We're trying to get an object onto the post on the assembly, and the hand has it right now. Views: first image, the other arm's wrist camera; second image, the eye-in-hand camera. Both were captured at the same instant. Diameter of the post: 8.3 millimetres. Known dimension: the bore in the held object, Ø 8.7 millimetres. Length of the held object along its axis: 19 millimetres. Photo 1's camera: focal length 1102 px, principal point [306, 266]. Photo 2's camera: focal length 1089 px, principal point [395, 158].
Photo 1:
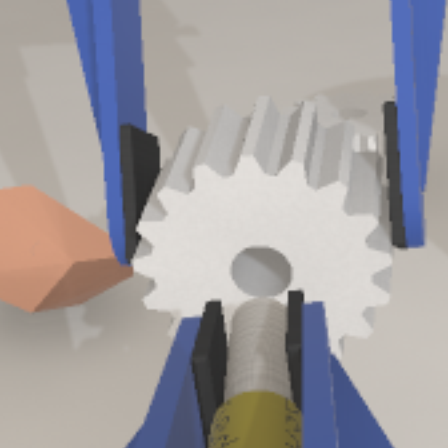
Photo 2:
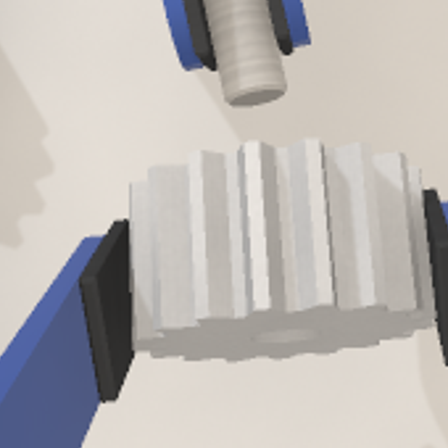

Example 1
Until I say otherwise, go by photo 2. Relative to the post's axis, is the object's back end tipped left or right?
Left
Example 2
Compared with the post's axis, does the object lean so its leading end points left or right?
Right
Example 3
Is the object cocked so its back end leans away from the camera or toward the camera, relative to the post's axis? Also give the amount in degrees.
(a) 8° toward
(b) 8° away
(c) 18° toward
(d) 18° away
a
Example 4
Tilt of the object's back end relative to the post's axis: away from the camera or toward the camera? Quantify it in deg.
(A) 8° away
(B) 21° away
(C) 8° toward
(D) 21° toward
C
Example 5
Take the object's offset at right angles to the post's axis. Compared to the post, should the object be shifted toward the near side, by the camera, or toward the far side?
Toward the far side, 1.8 mm.
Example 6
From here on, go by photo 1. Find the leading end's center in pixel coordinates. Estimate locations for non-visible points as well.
[261, 272]
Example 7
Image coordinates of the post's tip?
[262, 324]
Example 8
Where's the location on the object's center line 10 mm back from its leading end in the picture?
[269, 235]
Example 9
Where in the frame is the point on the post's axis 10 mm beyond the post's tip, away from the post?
[263, 291]
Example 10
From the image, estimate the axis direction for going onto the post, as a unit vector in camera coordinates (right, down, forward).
[0.02, 0.41, -0.91]
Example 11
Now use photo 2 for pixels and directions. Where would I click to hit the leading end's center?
[276, 188]
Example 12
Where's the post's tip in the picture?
[257, 98]
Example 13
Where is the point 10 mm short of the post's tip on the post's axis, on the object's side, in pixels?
[273, 172]
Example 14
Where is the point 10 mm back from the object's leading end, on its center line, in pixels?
[282, 265]
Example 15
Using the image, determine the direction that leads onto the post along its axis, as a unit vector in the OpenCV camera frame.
[-0.23, -0.96, 0.17]
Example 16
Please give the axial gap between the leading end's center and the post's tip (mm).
12.4
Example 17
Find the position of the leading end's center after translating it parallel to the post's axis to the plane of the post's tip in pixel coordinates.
[256, 94]
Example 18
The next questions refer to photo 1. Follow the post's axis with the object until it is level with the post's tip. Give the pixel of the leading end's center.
[259, 312]
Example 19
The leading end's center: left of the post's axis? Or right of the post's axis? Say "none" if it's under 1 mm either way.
none
